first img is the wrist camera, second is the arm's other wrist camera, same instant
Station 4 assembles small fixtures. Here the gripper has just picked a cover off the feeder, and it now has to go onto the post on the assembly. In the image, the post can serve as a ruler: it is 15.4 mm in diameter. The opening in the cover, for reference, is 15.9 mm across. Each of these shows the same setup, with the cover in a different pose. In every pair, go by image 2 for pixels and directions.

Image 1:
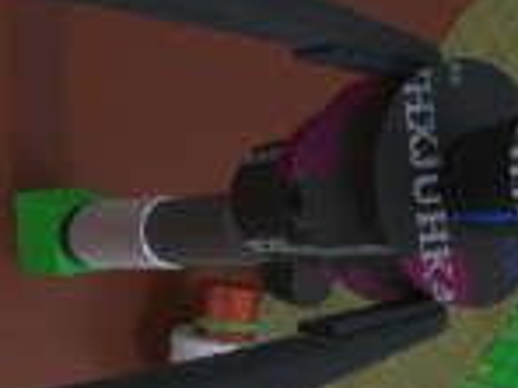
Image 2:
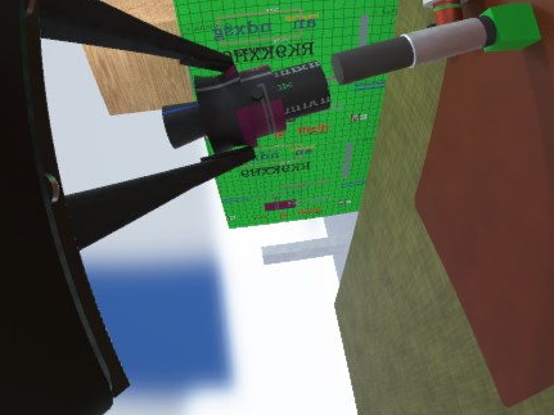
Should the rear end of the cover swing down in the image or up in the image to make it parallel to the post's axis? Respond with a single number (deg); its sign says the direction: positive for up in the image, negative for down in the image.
0.0
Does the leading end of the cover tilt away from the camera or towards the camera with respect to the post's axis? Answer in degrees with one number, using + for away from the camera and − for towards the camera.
0.0
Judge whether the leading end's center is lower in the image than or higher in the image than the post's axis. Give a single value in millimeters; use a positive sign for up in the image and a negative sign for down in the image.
-5
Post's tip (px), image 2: (337, 69)

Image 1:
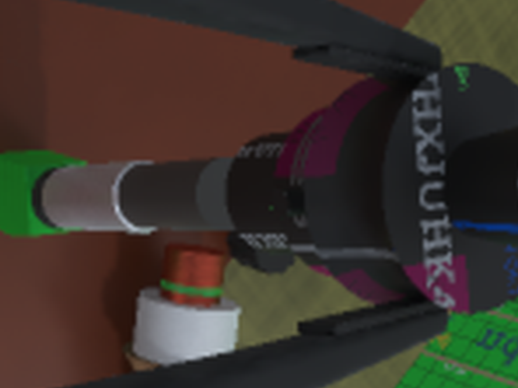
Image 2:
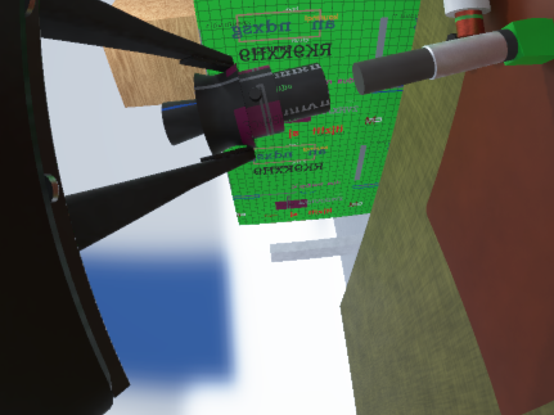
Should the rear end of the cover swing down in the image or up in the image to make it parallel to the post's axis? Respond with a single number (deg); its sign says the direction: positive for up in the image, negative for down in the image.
0.0
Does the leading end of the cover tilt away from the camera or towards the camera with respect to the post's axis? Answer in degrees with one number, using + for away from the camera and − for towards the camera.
0.0
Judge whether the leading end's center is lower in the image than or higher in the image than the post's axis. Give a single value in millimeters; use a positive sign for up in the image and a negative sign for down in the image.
0
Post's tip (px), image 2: (358, 79)

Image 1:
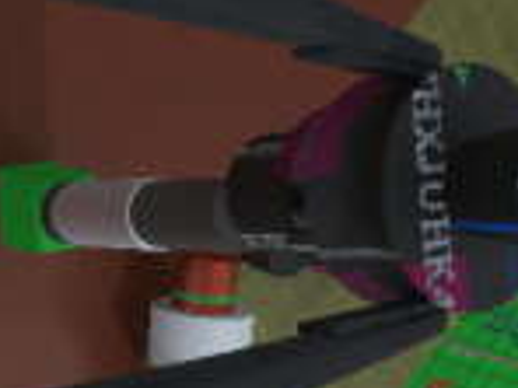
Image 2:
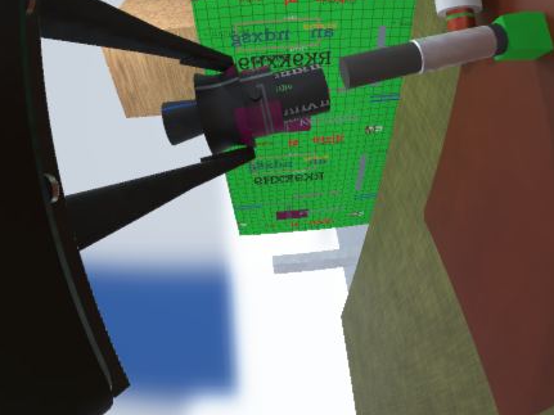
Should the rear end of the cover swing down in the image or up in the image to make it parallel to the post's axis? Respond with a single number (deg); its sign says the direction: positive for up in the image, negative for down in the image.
0.0
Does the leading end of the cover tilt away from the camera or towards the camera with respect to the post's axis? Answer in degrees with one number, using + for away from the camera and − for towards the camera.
0.0
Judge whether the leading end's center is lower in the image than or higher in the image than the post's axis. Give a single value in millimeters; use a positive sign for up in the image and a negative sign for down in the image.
-4
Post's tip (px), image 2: (344, 73)

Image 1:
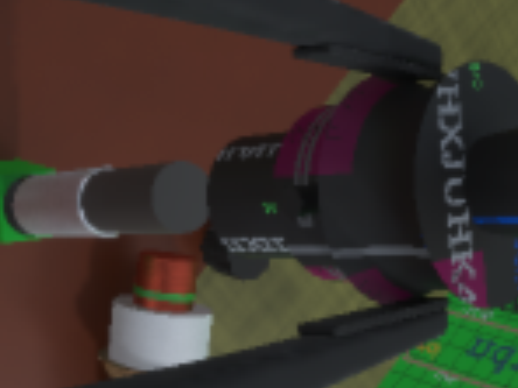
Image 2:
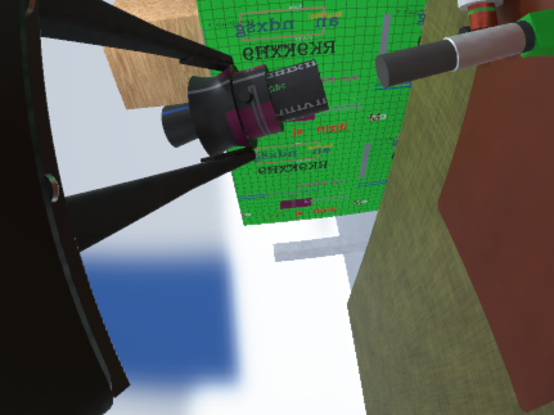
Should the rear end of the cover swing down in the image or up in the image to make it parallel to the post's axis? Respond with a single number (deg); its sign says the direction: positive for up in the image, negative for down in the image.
+1.3
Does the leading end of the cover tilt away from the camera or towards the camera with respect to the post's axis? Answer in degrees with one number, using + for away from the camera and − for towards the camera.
-9.3
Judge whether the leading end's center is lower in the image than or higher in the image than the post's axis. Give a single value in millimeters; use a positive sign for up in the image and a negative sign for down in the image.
+1
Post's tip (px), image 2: (381, 71)
